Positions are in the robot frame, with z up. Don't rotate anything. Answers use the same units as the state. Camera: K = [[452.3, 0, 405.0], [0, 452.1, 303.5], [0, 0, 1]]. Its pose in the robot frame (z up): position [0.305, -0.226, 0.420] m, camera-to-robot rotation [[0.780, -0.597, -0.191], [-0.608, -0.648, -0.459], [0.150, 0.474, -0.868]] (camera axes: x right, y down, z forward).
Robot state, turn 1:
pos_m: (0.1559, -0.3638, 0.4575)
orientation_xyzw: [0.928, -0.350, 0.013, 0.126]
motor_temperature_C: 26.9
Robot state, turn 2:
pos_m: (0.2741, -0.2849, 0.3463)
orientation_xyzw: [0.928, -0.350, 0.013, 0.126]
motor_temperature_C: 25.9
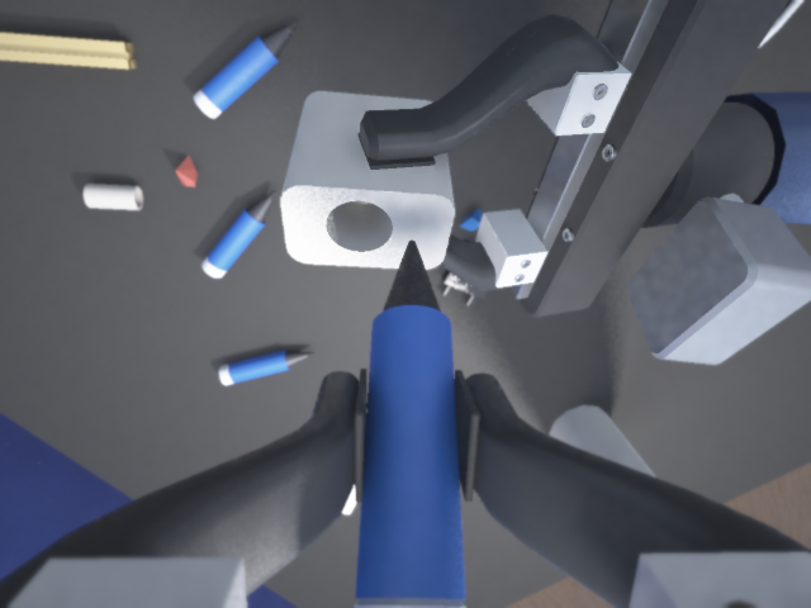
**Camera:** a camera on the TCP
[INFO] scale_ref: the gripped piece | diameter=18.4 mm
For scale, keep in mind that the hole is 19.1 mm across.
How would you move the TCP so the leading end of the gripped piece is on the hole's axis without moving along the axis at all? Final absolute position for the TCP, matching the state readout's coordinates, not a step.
(0.2602, -0.2794, 0.3427)
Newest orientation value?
[0.928, -0.350, 0.013, 0.126]
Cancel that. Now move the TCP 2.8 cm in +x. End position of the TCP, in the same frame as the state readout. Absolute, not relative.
(0.3021, -0.2849, 0.3463)
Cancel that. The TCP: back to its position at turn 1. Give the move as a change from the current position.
(-0.1182, -0.0789, 0.1112)
